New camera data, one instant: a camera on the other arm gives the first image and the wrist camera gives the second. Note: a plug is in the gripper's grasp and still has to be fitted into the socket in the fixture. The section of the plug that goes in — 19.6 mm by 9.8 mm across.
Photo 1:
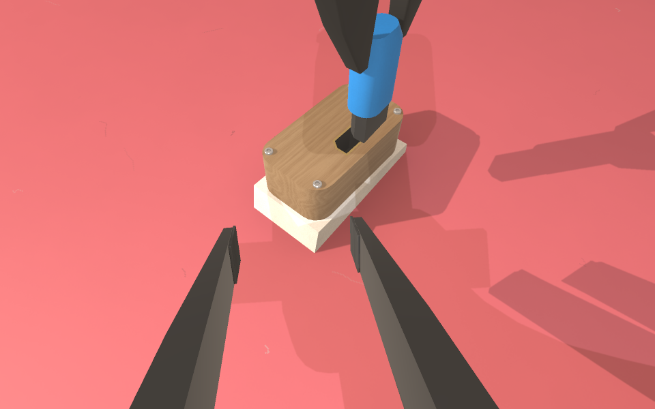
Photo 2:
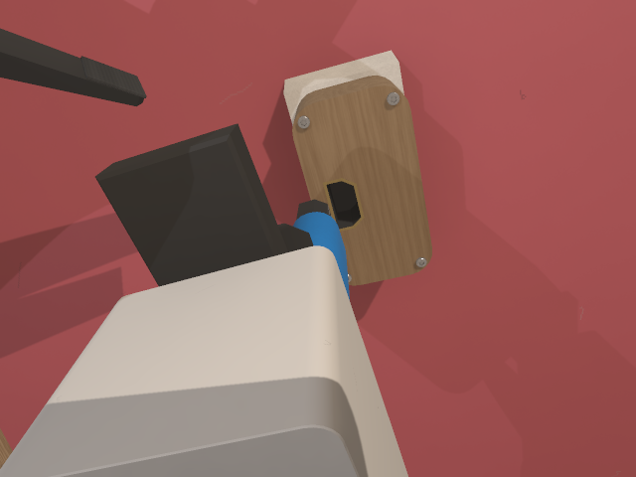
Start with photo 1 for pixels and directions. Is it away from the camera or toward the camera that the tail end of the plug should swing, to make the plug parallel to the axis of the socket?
Away
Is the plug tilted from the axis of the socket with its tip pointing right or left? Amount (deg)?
Right, 1.4°
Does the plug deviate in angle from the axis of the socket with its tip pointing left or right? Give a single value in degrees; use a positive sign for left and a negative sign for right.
-1.4
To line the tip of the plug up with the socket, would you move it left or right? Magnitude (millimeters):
Left, 7.5 mm
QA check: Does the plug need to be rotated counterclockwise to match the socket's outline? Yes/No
No
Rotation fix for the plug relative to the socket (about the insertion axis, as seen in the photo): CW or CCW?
CW
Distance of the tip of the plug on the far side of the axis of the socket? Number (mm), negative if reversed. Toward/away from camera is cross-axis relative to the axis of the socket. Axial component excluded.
-6.4
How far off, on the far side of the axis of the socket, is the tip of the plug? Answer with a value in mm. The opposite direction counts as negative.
-6.4
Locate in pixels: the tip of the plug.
(366, 127)
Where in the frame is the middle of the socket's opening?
(350, 138)
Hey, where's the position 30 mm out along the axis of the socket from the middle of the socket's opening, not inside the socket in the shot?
(355, 92)
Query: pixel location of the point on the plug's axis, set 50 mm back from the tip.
(377, 34)
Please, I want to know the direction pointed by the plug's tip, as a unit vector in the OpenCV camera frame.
[0.00, 0.55, 0.84]
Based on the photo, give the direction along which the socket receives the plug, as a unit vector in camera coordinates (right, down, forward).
[-0.03, 0.58, 0.82]
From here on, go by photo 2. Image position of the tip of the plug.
(320, 223)
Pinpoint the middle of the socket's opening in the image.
(344, 204)
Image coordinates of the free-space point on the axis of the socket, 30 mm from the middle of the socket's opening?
(348, 240)
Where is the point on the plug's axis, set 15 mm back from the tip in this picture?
(319, 241)
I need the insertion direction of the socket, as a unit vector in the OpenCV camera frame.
[0.01, -0.47, 0.88]
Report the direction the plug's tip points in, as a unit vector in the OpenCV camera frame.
[0.02, -0.43, 0.90]
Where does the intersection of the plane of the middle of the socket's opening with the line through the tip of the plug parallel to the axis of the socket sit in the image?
(320, 206)
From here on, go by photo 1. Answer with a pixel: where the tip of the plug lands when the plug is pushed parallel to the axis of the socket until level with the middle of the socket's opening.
(363, 148)
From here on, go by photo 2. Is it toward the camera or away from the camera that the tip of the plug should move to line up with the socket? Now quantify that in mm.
Toward, 0.4 mm
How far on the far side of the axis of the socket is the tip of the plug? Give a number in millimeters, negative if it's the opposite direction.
+0.4
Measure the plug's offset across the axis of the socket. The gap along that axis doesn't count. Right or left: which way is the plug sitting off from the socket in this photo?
left
